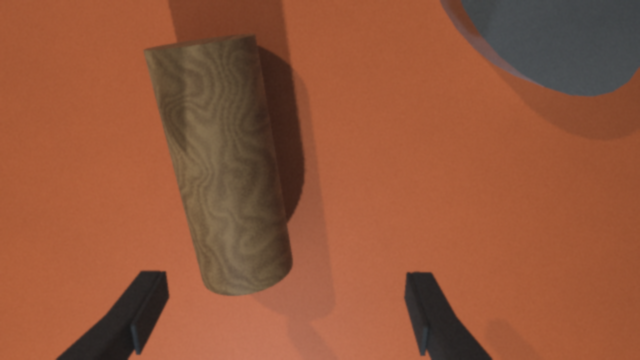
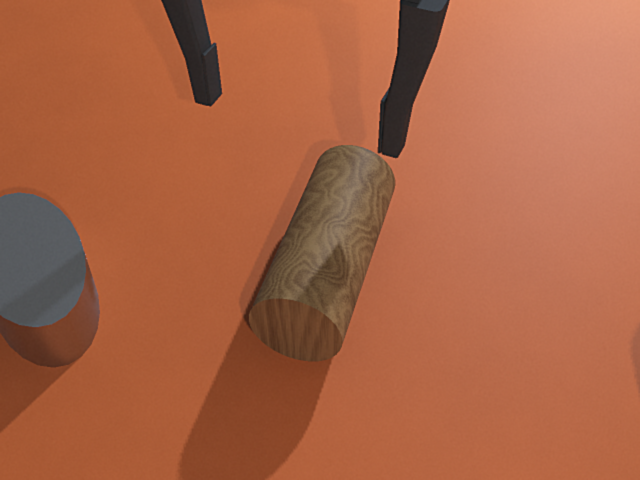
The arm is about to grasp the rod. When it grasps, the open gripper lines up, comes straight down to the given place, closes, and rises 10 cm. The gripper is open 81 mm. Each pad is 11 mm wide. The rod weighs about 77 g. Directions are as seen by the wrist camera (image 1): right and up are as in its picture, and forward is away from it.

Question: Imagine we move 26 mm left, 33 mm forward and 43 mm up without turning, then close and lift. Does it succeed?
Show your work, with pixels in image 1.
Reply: Open fingertips: [132, 163] and [328, 164]
Their height above the table: 17 mm
Way in: clear.
The fingers overlap it by 23 mm from their tips.
Width at the pads: 41 mm
Once gripped, the pads press on it about 5° from head-on.
Weight: about 77 g
Center of mass: [226, 165], 1 mm horizontally from the middle of where it's gripped
The pads can hold that.
Answer: Yes

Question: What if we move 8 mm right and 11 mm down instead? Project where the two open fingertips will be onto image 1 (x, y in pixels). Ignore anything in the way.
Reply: [191, 316] and [427, 317]

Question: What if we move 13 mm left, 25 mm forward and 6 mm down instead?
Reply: [157, 283] and [360, 284]

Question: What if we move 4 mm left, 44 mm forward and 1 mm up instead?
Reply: [191, 258] and [376, 259]
